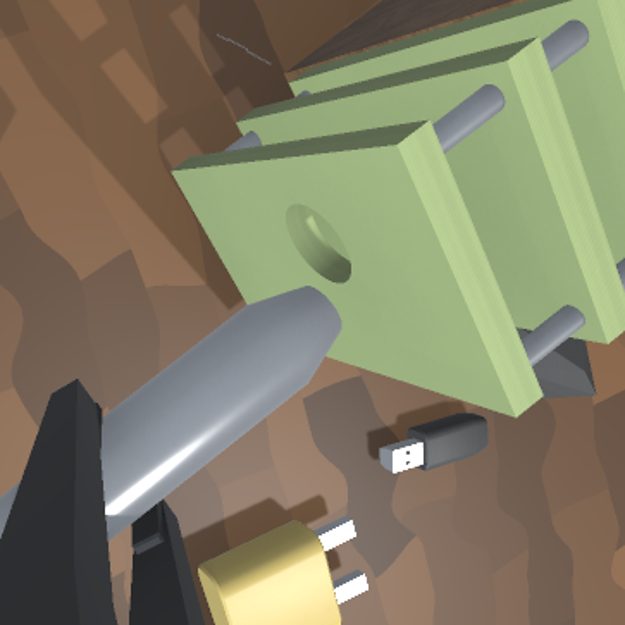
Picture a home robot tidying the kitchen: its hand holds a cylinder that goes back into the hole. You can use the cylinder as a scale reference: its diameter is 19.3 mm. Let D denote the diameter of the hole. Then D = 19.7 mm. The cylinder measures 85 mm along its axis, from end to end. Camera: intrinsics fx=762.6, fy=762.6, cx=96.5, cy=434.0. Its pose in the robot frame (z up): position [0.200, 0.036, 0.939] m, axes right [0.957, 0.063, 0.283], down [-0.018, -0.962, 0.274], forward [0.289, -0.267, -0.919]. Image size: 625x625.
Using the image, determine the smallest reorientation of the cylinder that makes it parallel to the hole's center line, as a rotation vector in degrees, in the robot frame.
[1, -1, 0]

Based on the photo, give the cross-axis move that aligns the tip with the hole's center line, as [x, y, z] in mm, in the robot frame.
[-3.9, 4.9, -12.8]

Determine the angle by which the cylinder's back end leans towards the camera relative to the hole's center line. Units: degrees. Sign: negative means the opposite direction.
+1

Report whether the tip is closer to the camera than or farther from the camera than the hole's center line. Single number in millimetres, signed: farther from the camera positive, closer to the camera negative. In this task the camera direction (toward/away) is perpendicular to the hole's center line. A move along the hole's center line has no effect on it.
-9

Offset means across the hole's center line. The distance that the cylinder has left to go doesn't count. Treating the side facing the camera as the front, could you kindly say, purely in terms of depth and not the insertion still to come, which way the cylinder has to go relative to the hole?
Toward the back

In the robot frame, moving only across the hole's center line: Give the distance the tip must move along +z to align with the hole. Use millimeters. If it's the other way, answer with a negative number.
-13

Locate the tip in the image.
(321, 309)

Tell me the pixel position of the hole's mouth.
(317, 244)

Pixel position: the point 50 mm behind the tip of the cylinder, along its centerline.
(120, 466)

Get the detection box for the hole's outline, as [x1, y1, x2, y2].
[285, 204, 351, 283]

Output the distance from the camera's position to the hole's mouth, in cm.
17.1 cm

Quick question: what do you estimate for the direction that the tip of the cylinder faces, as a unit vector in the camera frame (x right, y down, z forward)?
[0.79, -0.61, 0.08]

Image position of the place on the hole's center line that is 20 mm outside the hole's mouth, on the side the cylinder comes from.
(243, 301)

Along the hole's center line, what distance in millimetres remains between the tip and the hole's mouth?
12 mm

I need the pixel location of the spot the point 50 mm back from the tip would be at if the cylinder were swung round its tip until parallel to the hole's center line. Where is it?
(119, 465)

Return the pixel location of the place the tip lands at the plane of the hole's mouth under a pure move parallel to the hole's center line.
(366, 274)
